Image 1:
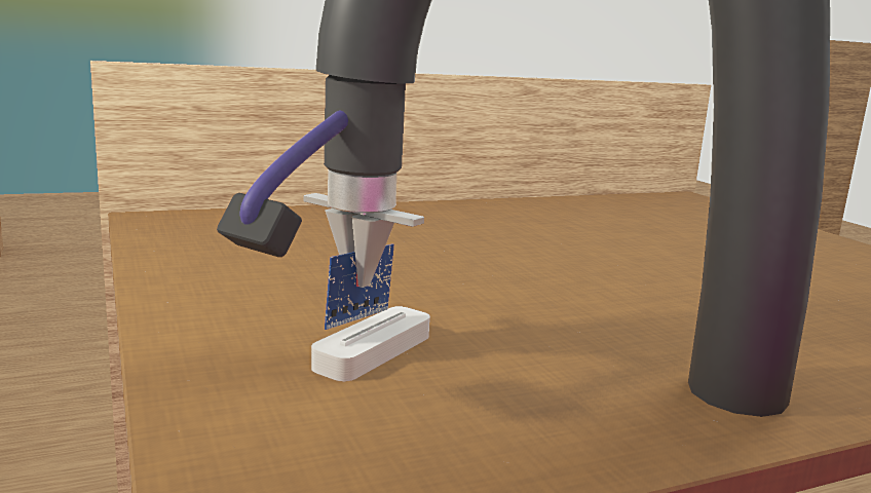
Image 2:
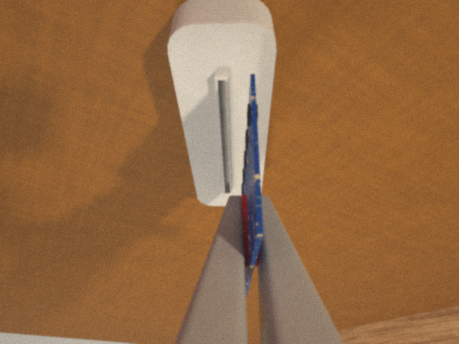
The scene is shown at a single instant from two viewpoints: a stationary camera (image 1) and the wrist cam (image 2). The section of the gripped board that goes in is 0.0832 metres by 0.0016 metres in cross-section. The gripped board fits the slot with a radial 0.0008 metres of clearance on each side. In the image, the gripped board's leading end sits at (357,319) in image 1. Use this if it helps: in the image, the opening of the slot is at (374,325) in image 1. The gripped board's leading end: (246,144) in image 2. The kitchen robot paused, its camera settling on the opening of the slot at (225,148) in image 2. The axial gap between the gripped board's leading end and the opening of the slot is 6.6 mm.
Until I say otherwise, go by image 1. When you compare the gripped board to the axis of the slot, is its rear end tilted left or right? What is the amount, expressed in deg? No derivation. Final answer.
right, 3°

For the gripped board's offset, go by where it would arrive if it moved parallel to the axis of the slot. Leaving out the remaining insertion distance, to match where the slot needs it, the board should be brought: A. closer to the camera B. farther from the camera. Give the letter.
B

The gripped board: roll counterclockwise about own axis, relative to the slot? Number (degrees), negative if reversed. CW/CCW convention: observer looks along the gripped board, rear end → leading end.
-2

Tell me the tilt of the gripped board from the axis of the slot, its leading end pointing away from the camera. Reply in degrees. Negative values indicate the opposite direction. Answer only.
-3
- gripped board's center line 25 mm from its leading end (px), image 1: (360,291)
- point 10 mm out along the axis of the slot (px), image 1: (375,315)
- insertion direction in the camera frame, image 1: [-0.06, 0.96, 0.27]
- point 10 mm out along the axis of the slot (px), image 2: (225,163)
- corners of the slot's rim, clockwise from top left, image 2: (217,81), (225,80), (230,192), (225,192)
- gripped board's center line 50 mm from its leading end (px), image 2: (249,246)
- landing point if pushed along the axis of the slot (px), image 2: (246,134)
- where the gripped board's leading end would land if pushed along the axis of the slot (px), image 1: (357,326)

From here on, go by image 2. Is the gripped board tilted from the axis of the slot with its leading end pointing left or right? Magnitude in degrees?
right, 1°

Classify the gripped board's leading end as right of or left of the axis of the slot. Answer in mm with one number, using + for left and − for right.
-11
